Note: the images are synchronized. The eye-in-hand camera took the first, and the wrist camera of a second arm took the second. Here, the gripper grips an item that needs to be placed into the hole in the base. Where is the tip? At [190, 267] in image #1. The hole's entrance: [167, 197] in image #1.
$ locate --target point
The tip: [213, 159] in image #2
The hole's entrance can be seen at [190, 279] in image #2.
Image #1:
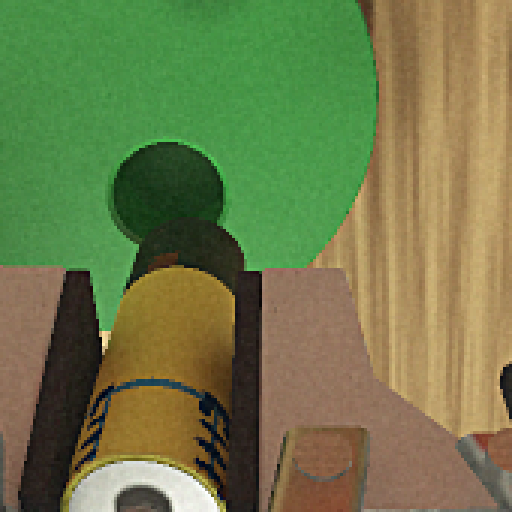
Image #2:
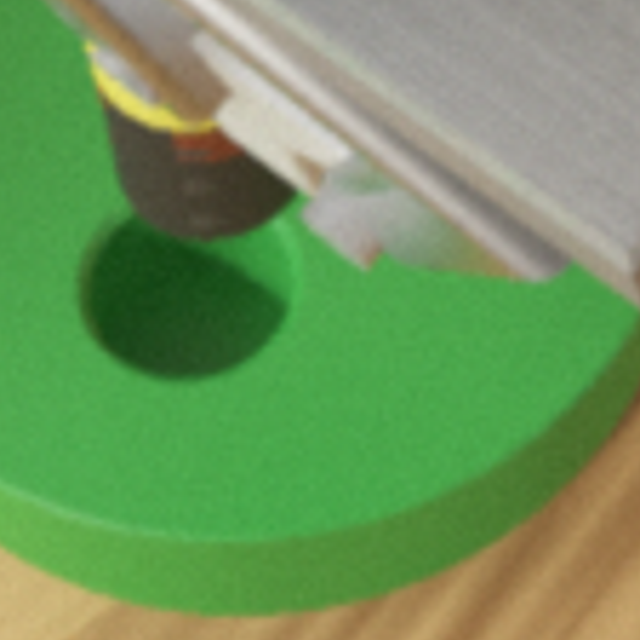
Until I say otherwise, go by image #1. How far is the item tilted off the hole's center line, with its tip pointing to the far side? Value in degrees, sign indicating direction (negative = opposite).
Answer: 0
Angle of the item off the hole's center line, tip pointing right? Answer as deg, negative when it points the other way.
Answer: 0
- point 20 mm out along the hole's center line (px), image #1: [152, 252]
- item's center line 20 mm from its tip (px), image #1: [175, 344]
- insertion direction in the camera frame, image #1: [0.00, -0.40, 0.92]
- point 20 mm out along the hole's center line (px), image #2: [166, 150]
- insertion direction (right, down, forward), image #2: [0.01, 0.53, 0.85]
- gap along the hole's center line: 24.4 mm
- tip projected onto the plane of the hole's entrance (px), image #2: [237, 317]
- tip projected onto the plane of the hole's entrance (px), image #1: [203, 197]
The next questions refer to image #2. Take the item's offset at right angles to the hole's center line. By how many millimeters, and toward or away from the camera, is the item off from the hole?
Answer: 4.3 mm toward the camera.
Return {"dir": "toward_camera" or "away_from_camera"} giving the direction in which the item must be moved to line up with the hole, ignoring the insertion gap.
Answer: {"dir": "away_from_camera"}
